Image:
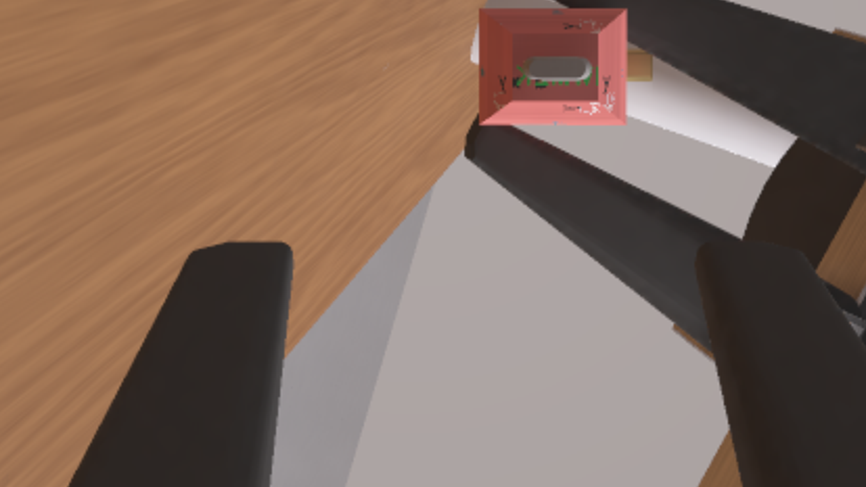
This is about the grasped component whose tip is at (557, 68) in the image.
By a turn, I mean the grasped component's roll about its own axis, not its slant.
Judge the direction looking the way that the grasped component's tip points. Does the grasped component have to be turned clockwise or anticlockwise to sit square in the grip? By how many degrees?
Anticlockwise, 27.8°

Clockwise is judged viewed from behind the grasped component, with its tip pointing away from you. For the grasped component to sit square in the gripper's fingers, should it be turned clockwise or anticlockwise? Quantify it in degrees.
Anticlockwise, 27.8°

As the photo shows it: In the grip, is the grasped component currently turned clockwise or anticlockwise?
Anticlockwise
